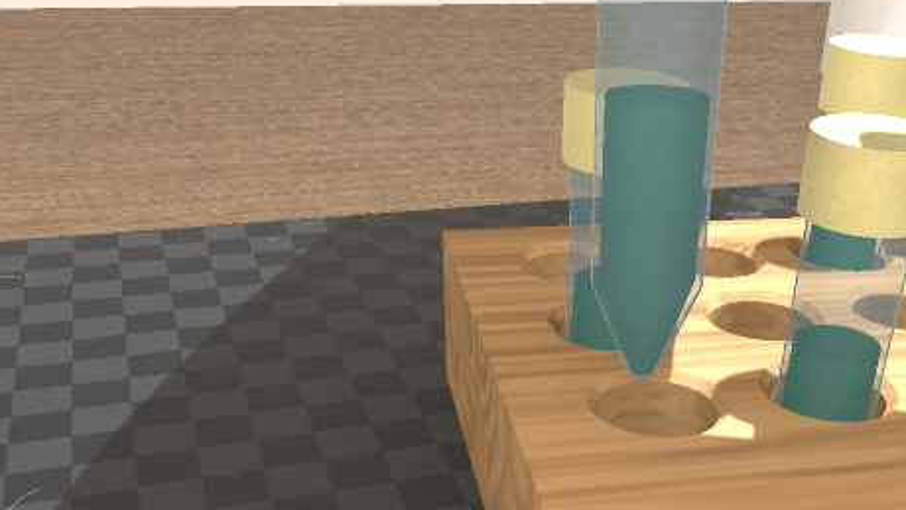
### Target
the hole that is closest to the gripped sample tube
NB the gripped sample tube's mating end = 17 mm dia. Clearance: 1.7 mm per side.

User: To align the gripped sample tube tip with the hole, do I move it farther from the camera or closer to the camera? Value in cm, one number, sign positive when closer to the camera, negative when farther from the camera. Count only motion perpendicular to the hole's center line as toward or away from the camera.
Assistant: -0.2
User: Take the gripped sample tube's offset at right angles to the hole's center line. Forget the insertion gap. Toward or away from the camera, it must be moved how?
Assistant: Away from the camera
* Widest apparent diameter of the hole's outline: 124 px
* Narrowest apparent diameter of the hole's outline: 59 px
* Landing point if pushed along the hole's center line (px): (638,405)
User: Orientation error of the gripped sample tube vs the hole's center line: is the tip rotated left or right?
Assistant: Right
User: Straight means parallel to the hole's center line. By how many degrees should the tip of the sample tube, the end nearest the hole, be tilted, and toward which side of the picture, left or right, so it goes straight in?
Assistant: 2° to the left
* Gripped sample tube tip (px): (641,375)
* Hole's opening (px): (657,400)
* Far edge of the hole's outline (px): (660,372)
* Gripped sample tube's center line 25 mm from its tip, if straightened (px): (655,220)
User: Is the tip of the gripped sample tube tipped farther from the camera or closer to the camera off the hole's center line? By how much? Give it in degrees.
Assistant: 2° closer
